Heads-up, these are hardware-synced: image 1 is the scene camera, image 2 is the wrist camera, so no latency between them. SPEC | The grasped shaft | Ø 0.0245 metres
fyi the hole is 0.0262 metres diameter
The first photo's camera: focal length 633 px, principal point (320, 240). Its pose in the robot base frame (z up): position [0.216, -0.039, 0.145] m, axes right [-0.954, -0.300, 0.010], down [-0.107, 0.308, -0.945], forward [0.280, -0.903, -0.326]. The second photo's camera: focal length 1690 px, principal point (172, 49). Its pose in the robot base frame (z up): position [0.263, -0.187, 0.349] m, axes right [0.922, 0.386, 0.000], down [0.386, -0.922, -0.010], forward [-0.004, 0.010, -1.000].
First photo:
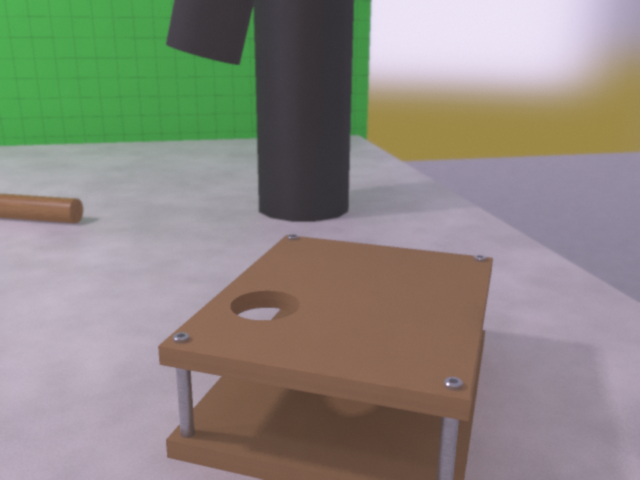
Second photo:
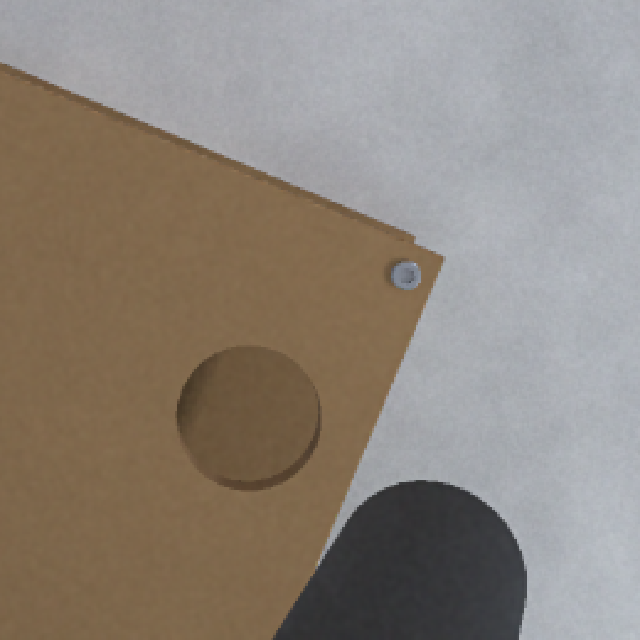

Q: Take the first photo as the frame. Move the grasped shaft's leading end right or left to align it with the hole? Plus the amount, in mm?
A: Right, 18.5 mm

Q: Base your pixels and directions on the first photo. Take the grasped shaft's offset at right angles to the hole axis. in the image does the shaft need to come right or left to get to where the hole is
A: right
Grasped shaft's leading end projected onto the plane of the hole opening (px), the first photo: (215, 304)
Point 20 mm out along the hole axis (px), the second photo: (254, 442)
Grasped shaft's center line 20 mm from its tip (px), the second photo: (408, 627)
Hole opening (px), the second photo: (248, 418)
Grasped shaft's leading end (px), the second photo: (428, 577)

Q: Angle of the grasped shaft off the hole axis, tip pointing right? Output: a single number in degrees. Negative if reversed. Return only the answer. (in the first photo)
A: -15

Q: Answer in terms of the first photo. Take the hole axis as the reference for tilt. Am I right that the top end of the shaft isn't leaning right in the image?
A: No
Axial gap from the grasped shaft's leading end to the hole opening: 90.0 mm
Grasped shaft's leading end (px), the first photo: (203, 54)
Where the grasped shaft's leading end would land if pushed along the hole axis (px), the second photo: (352, 426)
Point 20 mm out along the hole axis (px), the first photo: (264, 254)
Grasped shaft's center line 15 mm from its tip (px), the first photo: (213, 7)
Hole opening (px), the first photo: (265, 304)

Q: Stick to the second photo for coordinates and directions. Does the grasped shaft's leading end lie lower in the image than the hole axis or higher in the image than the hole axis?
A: Lower

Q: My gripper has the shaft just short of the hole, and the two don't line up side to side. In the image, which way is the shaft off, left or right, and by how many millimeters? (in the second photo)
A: Right, 18.6 mm

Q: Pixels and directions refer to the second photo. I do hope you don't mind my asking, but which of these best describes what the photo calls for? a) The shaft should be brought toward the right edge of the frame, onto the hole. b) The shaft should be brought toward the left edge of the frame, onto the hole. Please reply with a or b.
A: b
